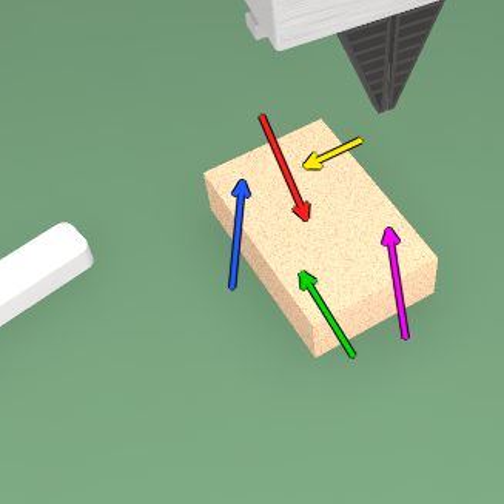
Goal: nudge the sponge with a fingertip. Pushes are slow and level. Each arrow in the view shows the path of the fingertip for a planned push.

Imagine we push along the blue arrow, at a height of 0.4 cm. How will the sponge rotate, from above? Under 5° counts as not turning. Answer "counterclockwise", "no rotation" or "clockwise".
clockwise
